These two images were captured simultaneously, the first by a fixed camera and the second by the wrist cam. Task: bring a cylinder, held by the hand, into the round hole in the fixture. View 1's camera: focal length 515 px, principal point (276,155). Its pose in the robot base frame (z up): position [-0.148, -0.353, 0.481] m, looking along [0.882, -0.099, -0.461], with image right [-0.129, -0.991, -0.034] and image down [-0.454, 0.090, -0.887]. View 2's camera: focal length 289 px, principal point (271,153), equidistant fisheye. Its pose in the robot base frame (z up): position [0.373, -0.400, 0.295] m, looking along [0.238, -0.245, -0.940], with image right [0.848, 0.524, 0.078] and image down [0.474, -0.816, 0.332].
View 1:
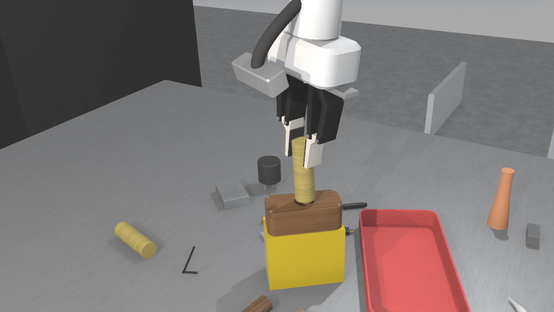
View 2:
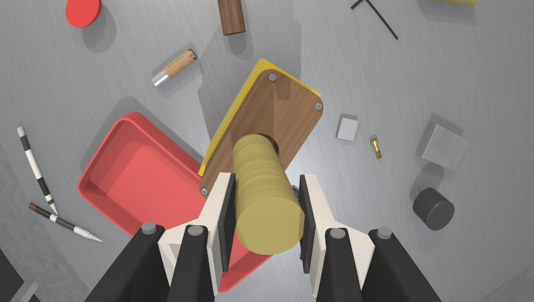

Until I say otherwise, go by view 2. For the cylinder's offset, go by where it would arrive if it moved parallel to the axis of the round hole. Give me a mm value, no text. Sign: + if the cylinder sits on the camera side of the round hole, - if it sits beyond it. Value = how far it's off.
1.9

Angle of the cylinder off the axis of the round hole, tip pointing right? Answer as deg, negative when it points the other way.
-3

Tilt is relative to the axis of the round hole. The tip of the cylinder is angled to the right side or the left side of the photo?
It is angled to the left side.
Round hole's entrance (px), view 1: (304,200)
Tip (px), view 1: (305,197)
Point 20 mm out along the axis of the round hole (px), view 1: (304,187)
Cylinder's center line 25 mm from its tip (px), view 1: (304,180)
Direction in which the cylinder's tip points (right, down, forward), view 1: [0.07, 0.91, 0.42]
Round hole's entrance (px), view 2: (259,153)
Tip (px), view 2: (253,154)
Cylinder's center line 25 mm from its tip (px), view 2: (257,170)
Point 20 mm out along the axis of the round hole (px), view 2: (260,164)
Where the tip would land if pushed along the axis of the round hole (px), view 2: (253,150)
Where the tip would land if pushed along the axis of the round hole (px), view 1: (305,202)
